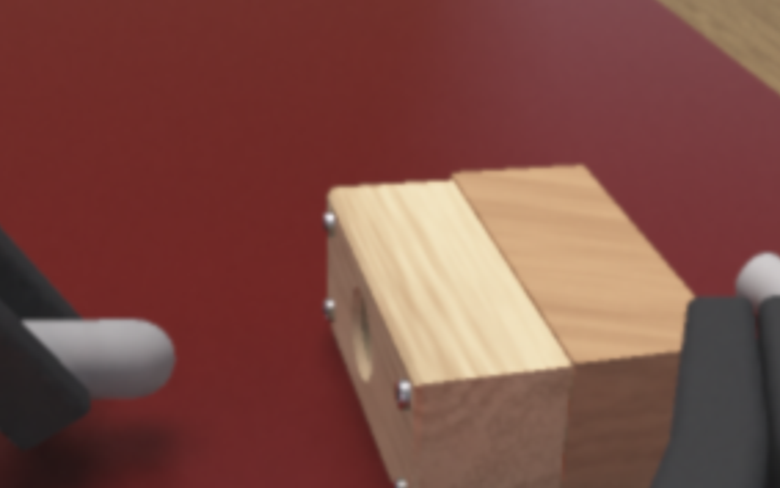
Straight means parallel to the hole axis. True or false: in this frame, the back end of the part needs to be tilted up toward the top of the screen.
False
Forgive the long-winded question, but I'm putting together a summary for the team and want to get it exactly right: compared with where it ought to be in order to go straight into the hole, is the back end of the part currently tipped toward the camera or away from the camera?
Away
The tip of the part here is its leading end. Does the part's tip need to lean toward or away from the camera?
It needs to lean away from the camera.
